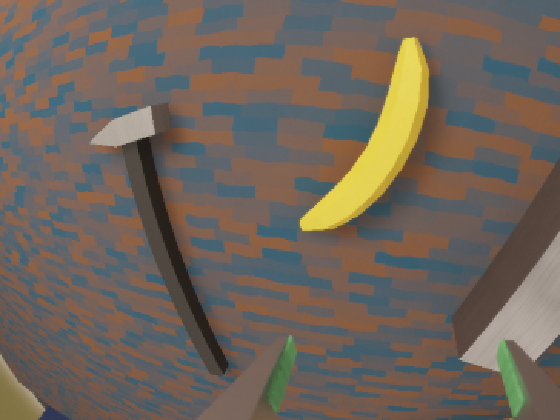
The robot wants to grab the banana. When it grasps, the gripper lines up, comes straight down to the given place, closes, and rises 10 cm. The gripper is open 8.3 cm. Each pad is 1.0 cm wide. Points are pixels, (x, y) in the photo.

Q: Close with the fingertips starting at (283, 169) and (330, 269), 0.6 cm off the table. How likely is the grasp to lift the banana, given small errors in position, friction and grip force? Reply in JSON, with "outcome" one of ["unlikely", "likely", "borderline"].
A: {"outcome": "borderline"}
